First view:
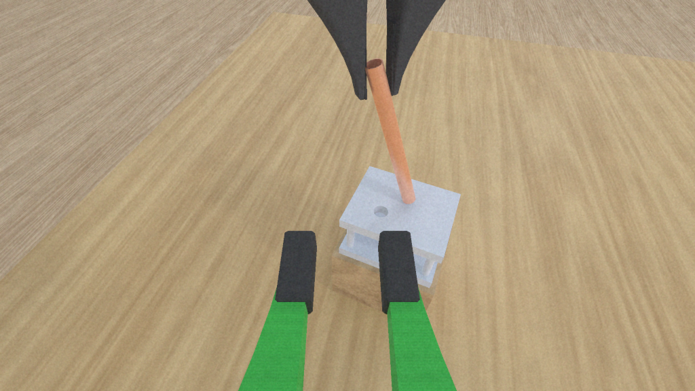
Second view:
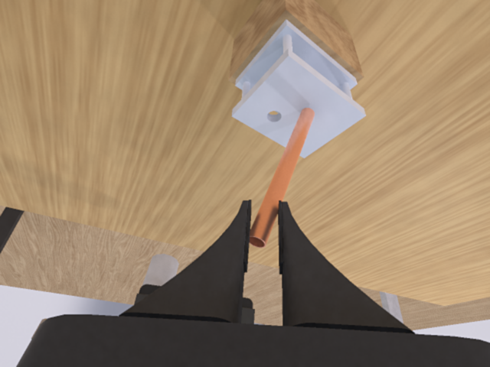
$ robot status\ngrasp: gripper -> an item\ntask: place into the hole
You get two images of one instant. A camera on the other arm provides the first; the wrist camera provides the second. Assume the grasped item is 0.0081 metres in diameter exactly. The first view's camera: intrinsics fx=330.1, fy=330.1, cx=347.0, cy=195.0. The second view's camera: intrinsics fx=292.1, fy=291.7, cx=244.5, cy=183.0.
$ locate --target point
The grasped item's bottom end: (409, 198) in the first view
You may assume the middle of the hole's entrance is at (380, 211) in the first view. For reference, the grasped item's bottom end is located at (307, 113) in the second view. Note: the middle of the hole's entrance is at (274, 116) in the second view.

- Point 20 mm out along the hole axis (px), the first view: (384, 188)
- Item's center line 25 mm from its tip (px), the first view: (401, 170)
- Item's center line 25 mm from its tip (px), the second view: (297, 140)
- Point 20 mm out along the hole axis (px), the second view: (274, 140)
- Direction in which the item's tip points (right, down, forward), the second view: [0.36, -0.71, 0.60]
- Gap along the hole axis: 1.8 mm
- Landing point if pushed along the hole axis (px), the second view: (307, 111)
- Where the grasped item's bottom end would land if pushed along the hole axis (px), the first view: (408, 200)
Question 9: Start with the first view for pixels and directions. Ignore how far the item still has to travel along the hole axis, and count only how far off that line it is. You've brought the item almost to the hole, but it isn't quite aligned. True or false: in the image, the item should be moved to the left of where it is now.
True
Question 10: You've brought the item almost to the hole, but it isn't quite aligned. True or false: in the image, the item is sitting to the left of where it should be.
False
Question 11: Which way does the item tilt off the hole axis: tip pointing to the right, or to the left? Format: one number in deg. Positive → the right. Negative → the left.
18
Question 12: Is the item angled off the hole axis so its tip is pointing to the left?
No
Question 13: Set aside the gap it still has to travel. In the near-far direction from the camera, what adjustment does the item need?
Move it nearer the camera.
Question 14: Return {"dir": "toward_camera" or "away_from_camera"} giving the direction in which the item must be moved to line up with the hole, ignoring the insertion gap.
{"dir": "toward_camera"}
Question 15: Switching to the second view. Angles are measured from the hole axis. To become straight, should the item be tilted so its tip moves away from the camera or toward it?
It should be tilted so its tip moves toward the camera.
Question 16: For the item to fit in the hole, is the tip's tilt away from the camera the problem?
Yes
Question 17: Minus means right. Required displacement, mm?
19.7 mm
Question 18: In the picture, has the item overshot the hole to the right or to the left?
It has overshot to the right.
